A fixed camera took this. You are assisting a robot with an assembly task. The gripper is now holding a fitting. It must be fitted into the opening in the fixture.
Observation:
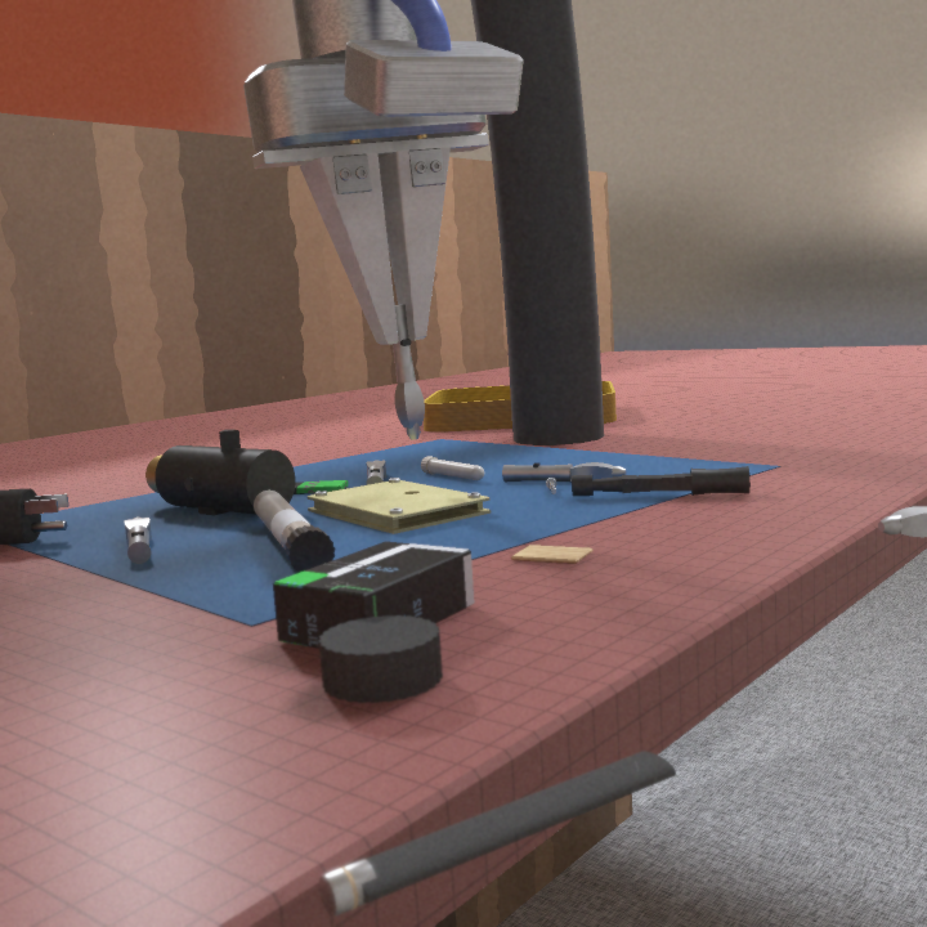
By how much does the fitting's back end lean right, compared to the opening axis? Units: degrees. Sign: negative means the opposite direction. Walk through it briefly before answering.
Tip at (414, 439)
50 mm back along its center line: (400, 341)
If it were straight, that would be at (407, 340)
The difference has a component of 7.0 px left
At about 1.99 px/mm, that's 7.0 / 1.99 = 3.5 mm
Its back end leans asin(3.5 / 50) = 4° that way, so its tip points right
=> -4

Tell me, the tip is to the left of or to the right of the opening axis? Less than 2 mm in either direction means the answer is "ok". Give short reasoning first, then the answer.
Tip at (414, 439), opening at (411, 492)
Gap along the axis ≈ 25.7 mm
Pushed straight in, it lands at (418, 488)
Its miss has a component of 6.6 px right
Scale that way ≈ 1.97 px/mm
Offset = 6.6 / 1.97 = 3.4 mm
=> Right

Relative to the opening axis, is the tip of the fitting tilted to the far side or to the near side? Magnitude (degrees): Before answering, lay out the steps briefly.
If it were straight, the fitting would be seen about 83° from end-on
It's seen about 81° from end-on
Its back end leans 83 - 81 = 2° to the near side, so its tip points to the far side
=> 2° to the far side
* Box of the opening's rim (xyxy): [403, 491, 419, 494]
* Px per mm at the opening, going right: 2.0
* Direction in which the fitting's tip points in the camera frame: [0.13, 0.97, 0.19]
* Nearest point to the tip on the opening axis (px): (408, 442)
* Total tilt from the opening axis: 4°
